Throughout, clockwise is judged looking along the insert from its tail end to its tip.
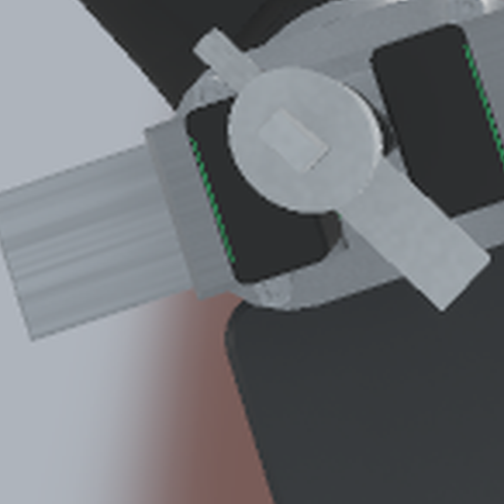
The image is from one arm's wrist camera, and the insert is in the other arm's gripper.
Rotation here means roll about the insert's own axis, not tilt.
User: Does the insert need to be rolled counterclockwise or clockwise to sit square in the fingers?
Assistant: Counterclockwise

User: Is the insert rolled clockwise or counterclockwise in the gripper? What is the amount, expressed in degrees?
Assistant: Clockwise, 28 deg
